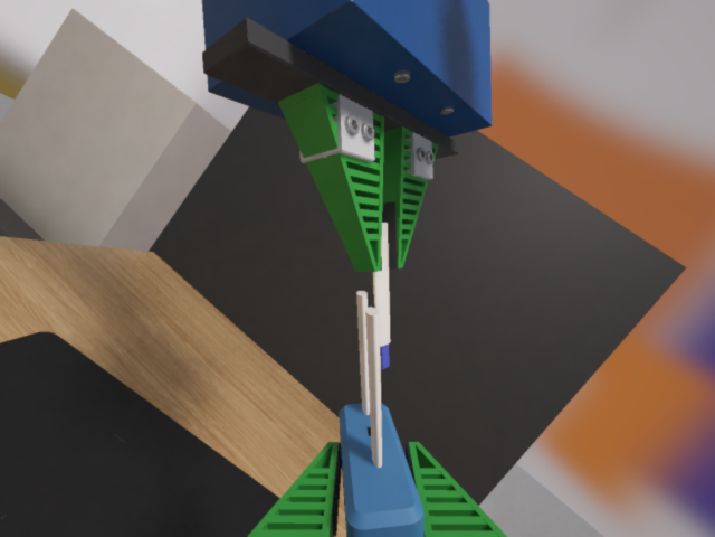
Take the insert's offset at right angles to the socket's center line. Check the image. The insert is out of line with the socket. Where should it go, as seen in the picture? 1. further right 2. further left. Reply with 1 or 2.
2

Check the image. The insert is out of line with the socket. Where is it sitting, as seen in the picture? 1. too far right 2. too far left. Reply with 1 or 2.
1

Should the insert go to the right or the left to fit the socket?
It should go to the left.

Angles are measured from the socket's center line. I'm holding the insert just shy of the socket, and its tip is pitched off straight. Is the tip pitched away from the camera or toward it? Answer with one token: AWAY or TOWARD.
TOWARD

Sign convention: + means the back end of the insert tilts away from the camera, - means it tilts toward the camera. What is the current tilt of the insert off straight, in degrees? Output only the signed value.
+3.1

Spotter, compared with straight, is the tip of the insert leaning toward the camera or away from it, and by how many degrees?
Toward the camera, 3.1°

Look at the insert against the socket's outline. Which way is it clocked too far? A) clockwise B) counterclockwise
A

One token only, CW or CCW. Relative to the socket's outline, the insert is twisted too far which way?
CW

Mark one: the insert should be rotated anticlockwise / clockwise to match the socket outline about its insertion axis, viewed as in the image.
anticlockwise

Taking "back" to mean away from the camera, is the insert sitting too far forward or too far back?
too far back

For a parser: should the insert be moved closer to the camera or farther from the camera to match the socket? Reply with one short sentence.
It should be moved closer to the camera.
